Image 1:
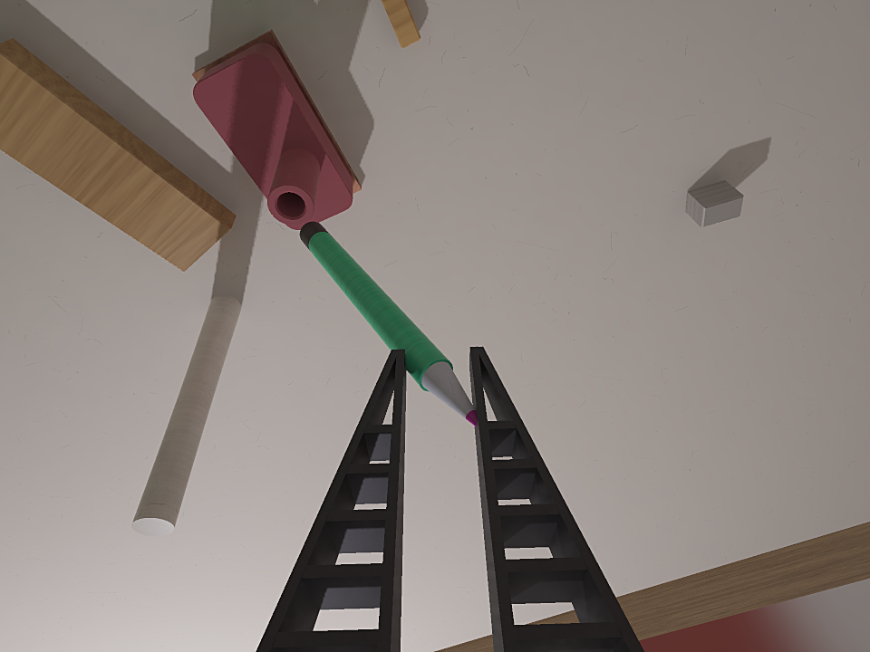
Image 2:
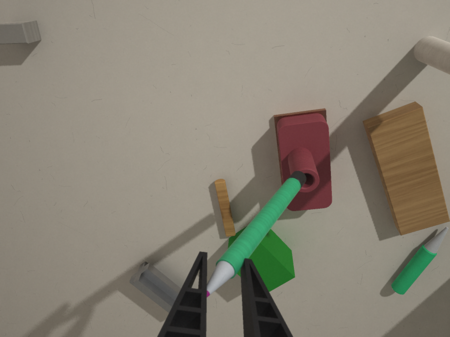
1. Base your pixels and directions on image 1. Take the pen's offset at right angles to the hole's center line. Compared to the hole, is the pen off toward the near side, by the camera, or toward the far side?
Toward the far side, 3.8 mm.

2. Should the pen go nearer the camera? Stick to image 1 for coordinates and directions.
Yes

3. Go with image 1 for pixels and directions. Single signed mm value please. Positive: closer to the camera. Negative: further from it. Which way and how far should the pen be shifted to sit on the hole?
3.8

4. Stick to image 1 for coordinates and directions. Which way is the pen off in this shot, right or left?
It's off to the right.

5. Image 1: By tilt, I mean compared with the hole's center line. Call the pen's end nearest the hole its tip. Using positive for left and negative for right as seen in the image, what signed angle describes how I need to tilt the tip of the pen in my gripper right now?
-21°

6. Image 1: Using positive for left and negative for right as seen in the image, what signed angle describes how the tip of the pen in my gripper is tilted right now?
21°

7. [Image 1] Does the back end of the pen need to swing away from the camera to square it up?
Yes

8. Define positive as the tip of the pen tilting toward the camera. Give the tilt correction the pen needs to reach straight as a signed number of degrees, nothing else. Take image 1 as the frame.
14
